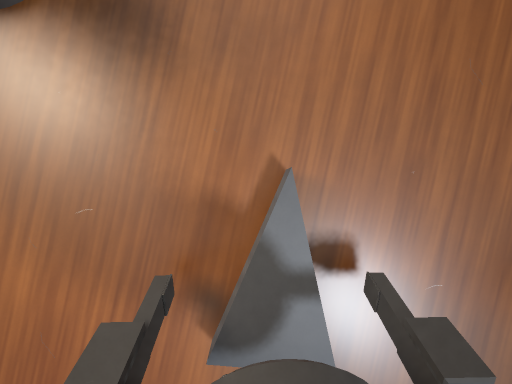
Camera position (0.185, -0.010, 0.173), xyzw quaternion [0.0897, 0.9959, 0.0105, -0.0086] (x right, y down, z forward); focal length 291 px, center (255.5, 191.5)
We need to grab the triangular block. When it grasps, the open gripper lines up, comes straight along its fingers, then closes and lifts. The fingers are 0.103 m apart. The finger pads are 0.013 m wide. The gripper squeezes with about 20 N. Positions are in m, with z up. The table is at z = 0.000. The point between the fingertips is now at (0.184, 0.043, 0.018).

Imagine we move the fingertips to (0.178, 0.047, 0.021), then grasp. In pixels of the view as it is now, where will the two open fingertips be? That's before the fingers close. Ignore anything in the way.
(185, 292) and (380, 289)

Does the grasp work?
Yes.

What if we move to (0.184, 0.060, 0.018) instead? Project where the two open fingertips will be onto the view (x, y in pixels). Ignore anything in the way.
(179, 315) and (370, 313)

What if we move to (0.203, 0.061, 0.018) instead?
(145, 324) and (336, 321)
